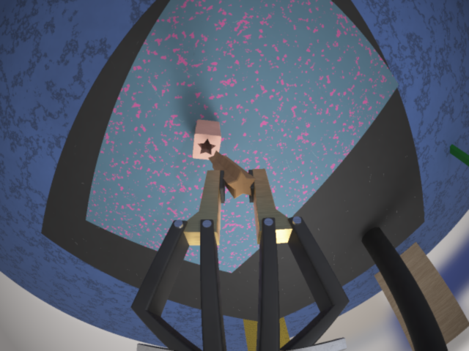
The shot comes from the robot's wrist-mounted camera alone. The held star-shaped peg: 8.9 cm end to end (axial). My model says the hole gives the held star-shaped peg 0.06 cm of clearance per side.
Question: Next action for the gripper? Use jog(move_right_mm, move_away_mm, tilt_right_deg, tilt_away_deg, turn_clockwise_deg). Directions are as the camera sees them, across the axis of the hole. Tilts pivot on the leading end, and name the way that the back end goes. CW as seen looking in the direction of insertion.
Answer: jog(-10.6, -3.6, -8, 17, 12)
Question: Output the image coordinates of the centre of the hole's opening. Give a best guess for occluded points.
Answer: (206, 147)
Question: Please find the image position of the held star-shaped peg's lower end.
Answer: (216, 159)
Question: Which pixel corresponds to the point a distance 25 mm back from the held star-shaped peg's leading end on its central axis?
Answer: (221, 164)
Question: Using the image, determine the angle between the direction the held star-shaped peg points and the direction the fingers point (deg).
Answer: 31°
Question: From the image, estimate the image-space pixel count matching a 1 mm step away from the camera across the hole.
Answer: 0.8
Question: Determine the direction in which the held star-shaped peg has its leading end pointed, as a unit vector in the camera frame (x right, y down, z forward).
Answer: [-0.26, -0.23, 0.94]
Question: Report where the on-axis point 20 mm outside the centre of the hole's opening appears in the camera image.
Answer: (206, 155)
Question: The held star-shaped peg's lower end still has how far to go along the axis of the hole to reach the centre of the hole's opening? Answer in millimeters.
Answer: Can't tell exactly from this far: roughly 7 to 30 mm. A closer look would help.
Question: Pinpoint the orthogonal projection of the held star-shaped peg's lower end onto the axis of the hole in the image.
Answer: (206, 156)
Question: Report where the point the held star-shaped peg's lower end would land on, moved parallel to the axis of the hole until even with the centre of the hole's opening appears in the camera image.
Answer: (216, 150)
